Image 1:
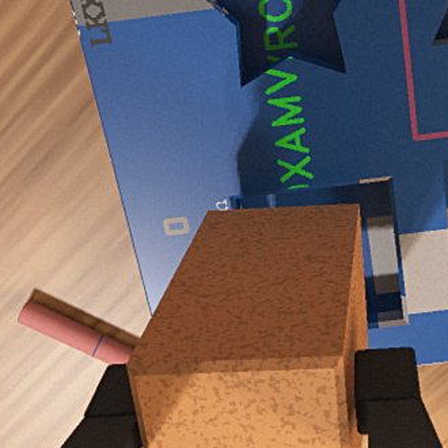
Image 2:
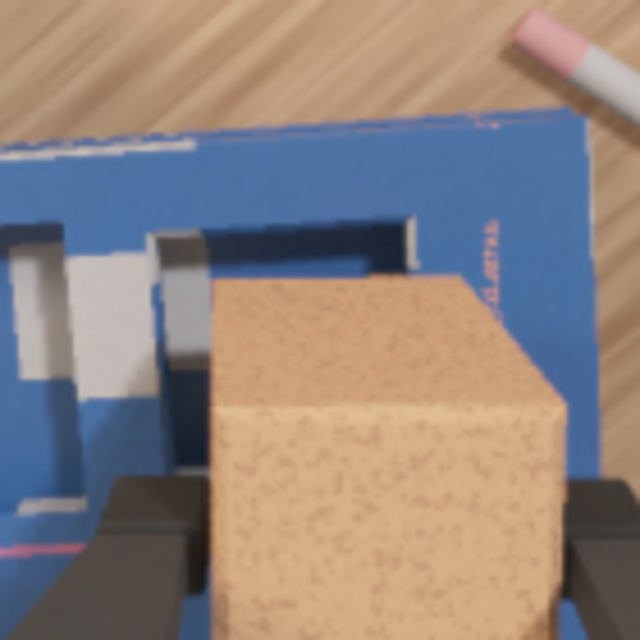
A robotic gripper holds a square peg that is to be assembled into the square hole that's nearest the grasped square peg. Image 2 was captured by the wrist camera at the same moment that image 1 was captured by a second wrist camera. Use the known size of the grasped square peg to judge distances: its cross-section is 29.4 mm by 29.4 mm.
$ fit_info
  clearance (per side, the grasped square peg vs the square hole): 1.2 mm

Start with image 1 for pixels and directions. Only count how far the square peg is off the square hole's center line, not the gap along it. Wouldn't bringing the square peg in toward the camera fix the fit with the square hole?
No
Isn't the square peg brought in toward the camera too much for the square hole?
Yes
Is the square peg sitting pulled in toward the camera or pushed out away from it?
Pulled in toward the camera, 1.2 mm.
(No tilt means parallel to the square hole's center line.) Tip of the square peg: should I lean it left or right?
Left.
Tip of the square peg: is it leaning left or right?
Right.
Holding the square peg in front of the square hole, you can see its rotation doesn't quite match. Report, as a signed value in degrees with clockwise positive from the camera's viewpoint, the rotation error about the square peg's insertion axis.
+3.7 degrees
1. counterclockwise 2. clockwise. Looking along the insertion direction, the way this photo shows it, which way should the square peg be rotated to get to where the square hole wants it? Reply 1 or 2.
1
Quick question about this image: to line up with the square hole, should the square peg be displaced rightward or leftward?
It should be displaced rightward.
